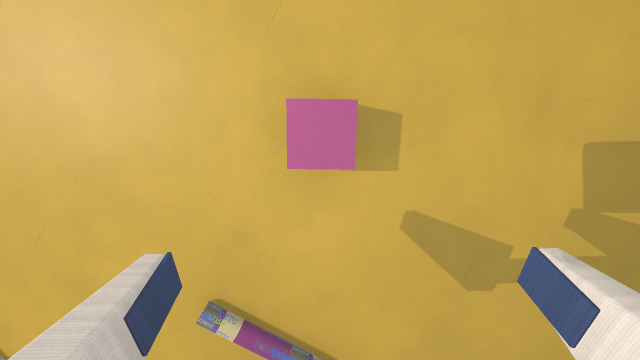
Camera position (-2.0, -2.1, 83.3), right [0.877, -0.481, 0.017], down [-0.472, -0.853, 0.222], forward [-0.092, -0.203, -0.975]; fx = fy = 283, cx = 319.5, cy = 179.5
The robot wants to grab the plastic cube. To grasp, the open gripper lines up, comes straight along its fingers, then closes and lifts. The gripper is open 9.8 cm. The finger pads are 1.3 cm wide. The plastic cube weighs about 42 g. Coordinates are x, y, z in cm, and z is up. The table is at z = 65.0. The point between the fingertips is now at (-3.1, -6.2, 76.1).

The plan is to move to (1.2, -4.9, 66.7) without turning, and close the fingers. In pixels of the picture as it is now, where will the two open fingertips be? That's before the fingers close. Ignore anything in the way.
(301, 132) and (469, 130)

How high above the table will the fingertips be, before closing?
1.7 cm

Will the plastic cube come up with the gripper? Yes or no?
No
